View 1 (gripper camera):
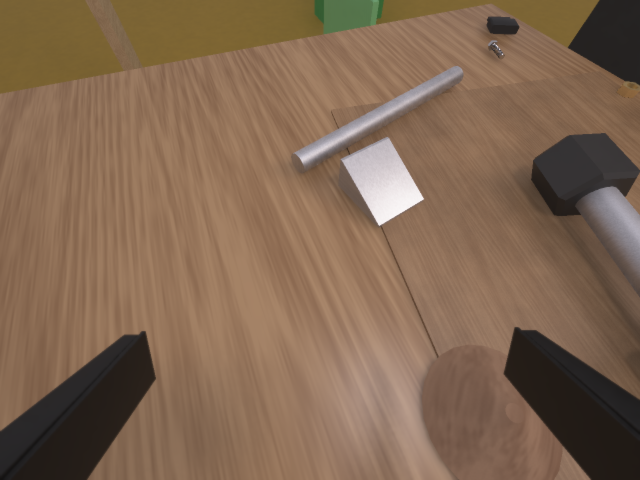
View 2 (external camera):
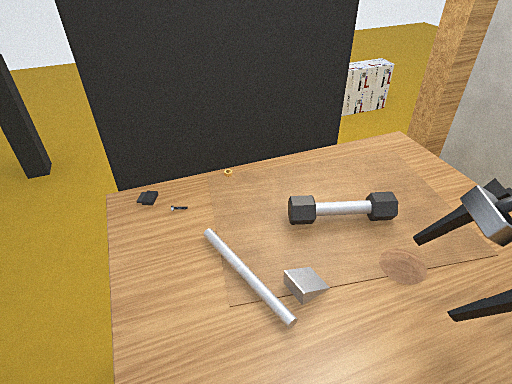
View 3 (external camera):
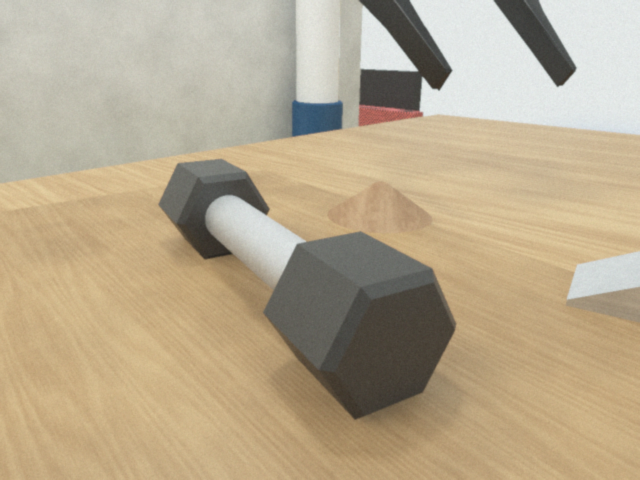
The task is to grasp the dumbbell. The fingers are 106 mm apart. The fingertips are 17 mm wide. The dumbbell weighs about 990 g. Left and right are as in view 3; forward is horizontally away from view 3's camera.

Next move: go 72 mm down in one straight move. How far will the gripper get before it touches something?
All the way
